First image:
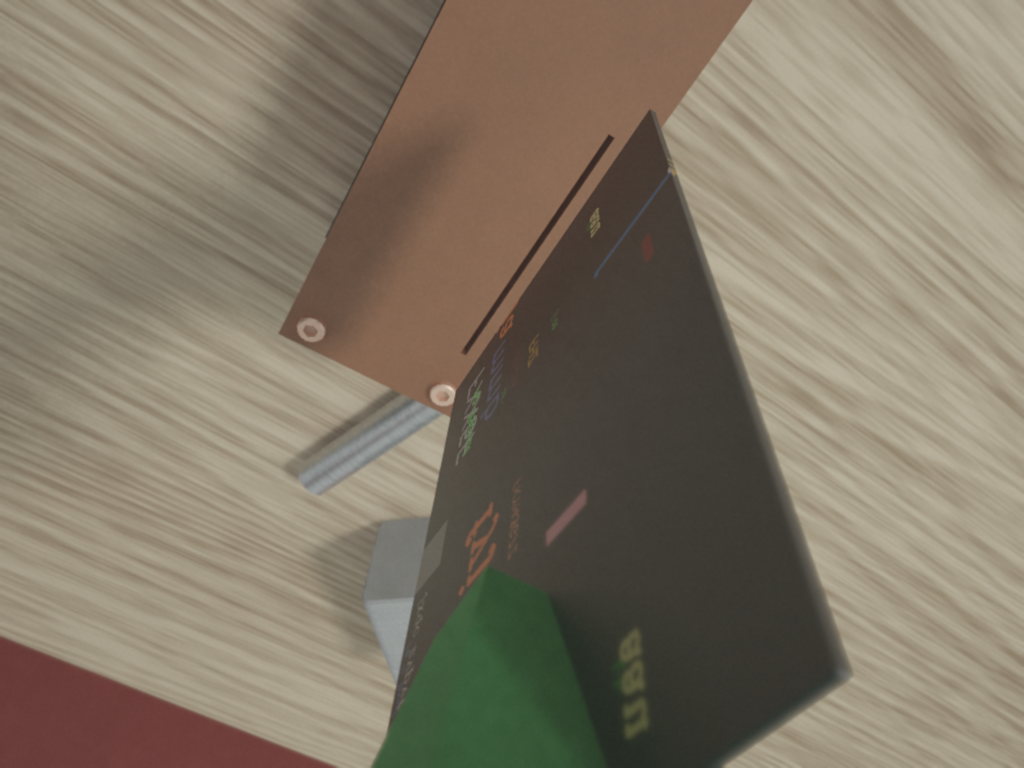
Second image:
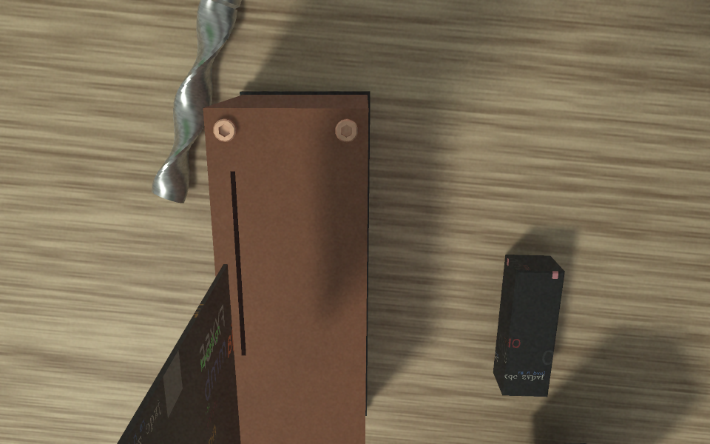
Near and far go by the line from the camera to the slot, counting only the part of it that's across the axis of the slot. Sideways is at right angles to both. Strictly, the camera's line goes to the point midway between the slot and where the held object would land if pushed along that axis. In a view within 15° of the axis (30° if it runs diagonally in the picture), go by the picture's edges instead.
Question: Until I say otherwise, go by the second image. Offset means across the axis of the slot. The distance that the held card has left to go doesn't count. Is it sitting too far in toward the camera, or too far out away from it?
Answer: Too far out away from it
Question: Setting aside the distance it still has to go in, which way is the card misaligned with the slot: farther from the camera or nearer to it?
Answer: Farther
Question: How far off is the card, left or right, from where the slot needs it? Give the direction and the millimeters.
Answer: 10.6 mm right
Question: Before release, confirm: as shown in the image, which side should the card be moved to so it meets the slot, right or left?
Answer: Left
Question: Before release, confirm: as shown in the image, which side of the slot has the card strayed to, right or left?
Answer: Right
